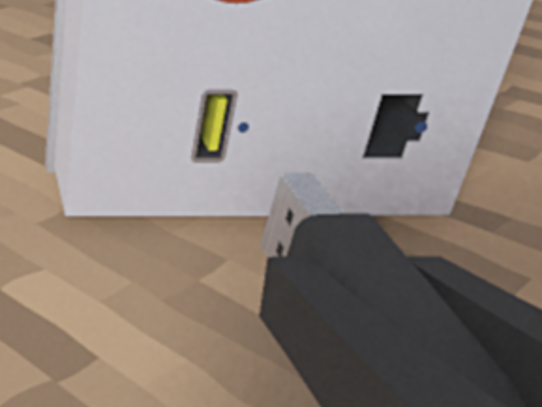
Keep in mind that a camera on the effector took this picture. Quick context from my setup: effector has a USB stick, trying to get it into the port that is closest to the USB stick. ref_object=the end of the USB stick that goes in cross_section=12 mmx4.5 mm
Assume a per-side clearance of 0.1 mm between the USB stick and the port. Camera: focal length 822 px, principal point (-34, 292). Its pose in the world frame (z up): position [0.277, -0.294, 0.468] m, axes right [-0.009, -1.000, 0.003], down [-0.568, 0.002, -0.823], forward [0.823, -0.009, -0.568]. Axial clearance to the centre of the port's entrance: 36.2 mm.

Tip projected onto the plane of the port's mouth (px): (217, 109)
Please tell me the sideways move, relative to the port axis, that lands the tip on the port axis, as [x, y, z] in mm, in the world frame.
[0.0, 0.0, -3.3]
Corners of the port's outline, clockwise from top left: (206, 93), (233, 93), (220, 158), (194, 158)
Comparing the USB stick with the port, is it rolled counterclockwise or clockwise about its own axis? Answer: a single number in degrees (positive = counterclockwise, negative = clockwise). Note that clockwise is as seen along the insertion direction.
0
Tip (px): (285, 209)
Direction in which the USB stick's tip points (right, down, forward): [-0.07, -0.62, 0.78]
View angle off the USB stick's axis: 41 degrees
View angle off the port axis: 29 degrees
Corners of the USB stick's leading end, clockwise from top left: (279, 172), (312, 171), (290, 244), (259, 245)
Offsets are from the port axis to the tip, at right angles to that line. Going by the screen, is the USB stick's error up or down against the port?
The error is up on the screen.
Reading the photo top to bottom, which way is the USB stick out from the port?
Toward the top
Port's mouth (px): (213, 127)
